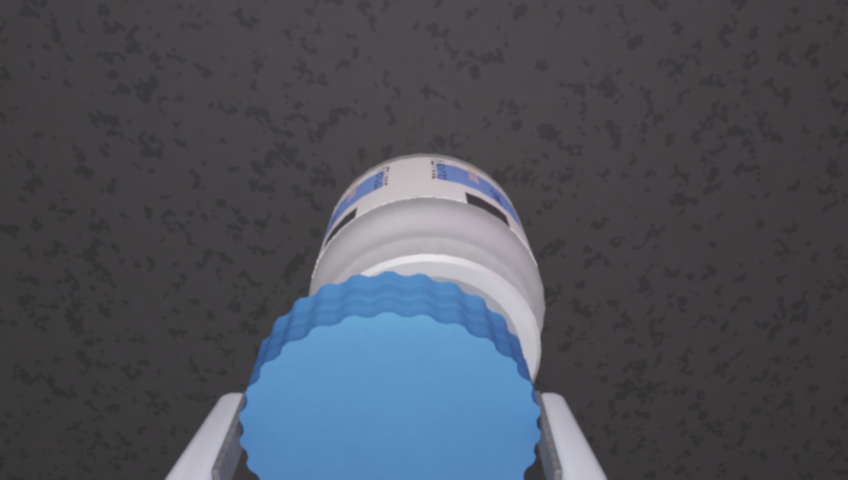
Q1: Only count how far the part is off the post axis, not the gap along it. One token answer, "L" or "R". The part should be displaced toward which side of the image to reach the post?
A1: R
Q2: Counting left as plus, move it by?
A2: -7.5 mm
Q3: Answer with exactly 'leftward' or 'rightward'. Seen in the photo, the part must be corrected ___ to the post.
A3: rightward
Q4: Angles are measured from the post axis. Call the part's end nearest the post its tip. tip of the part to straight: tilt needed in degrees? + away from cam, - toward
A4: +3°
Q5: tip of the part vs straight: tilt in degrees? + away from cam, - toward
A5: -3°
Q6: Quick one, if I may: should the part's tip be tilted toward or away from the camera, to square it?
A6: Away
